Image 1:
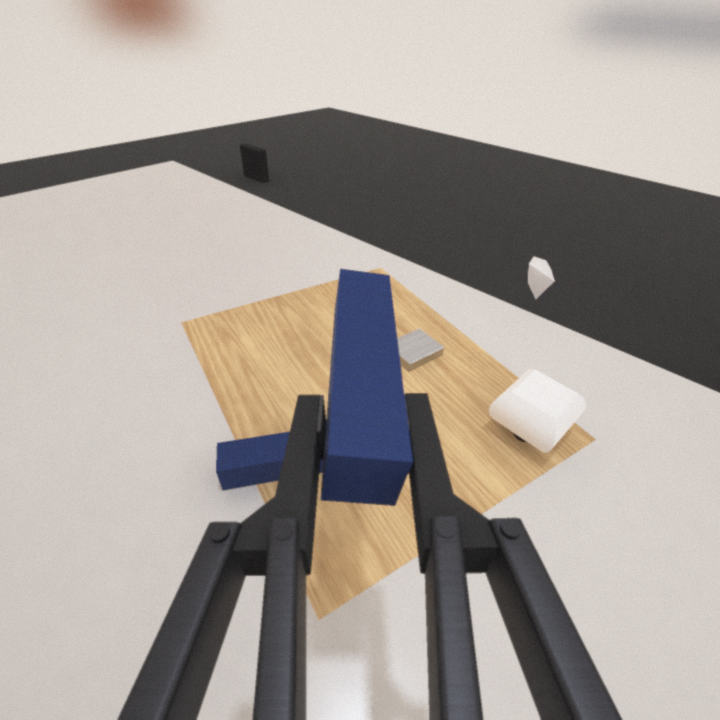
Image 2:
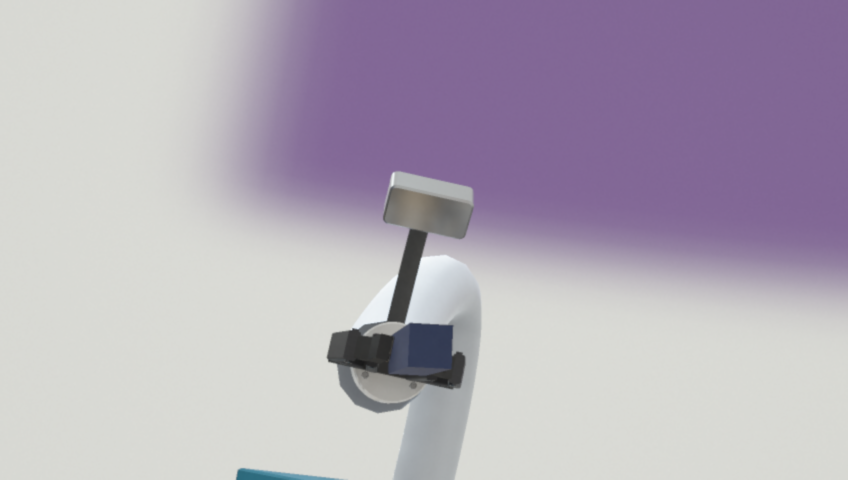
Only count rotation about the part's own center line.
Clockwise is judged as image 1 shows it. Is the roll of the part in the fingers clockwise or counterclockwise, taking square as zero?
Clockwise
